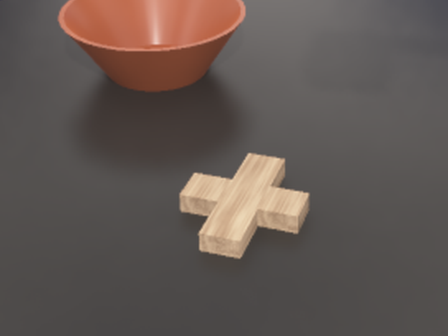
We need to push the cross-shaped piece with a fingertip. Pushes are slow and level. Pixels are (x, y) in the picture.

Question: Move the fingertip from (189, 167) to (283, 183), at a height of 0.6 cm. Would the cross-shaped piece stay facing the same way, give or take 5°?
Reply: No

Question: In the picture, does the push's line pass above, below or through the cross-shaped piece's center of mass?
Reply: Above it

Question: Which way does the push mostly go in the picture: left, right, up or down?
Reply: right
